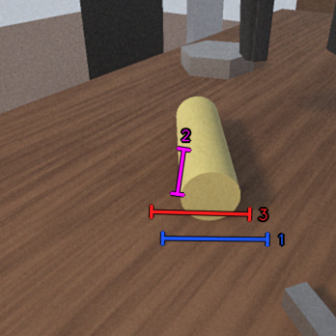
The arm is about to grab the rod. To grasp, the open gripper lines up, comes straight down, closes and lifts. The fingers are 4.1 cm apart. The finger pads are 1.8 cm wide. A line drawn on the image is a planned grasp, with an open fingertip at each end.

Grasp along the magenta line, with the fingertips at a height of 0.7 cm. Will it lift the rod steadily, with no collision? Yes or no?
No
